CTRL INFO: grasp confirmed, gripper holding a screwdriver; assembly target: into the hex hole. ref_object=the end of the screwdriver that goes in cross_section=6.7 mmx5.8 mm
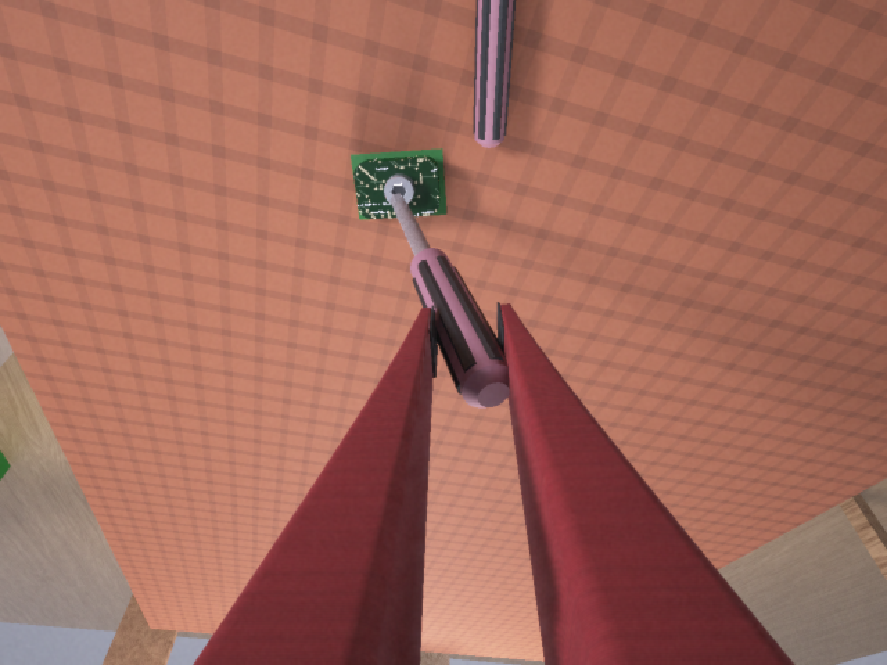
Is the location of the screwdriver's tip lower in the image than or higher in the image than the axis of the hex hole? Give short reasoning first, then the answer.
Tip at (396, 199), hex hole at (398, 191)
Gap along the axis ≈ 7.9 mm
Pushed straight in, it lands at (398, 196)
Its miss has a component of 4.3 px down in the image
Scale that way ≈ 2.16 px/mm
Offset = 4.3 / 2.16 = 2.0 mm
So: Lower
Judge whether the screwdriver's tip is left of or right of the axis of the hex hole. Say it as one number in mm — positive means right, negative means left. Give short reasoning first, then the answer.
Tip at (396, 199), hex hole at (398, 191)
Gap along the axis ≈ 7.9 mm
Pushed straight in, it lands at (398, 196)
Its miss has a component of 0.0 px right
Scale that way ≈ 2.11 px/mm
Offset = 0.0 / 2.11 = 0.0 mm
So: 0.0
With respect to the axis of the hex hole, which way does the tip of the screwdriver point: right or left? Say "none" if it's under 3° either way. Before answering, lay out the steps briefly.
Tip at (396, 199)
50 mm back along its center line: (420, 246)
If it were straight, that would be at (381, 227)
The difference has a component of 37.0 px right
At about 2.69 px/mm, that's 37.0 / 2.69 = 13.8 mm
Its tail end leans asin(13.8 / 50) = 16° that way, so its tip points left
So: Left
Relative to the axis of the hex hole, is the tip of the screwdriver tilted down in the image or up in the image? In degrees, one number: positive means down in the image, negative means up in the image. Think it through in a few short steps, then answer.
Tip at (396, 199)
50 mm back along its center line: (420, 246)
If it were straight, that would be at (381, 227)
The difference has a component of 21.2 px down in the image
At about 2.65 px/mm, that's 21.2 / 2.65 = 8.0 mm
Its tail end leans asin(8.0 / 50) = 9° that way, so its tip points up in the image
So: -9
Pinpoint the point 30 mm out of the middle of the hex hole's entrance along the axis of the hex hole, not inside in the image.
(390, 205)
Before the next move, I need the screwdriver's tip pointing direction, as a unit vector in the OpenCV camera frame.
[-0.24, -0.57, 0.79]
